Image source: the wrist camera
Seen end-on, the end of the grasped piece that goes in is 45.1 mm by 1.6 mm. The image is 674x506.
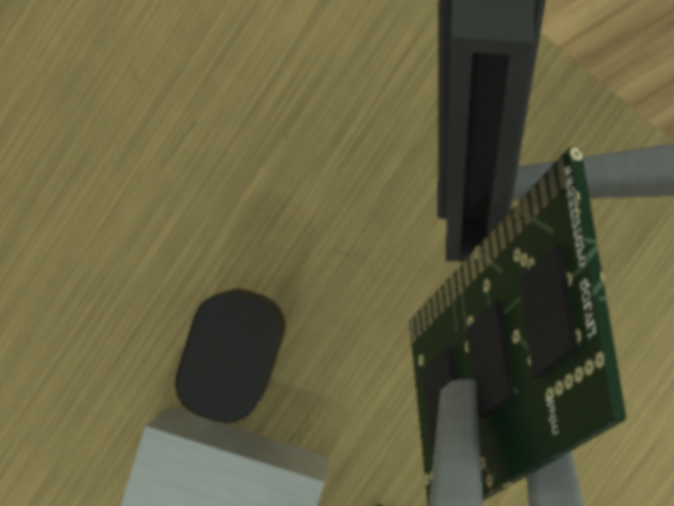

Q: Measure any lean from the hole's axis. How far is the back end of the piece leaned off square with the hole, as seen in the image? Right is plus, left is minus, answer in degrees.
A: 8°
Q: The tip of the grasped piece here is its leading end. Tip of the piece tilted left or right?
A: Left
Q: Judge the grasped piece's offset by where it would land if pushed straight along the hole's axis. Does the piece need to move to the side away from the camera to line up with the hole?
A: No
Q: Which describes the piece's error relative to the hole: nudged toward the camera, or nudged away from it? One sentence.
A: It's nudged away from the camera.
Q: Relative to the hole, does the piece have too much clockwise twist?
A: Yes.
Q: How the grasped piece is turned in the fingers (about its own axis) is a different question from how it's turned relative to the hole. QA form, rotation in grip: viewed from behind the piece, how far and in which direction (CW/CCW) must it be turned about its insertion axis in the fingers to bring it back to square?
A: 29° CCW
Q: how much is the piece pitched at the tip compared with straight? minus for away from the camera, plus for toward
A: -4°
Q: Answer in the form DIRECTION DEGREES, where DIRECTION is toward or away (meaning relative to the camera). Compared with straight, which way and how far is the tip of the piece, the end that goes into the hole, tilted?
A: away 4
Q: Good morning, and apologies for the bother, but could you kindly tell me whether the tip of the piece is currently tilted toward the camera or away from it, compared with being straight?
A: Away
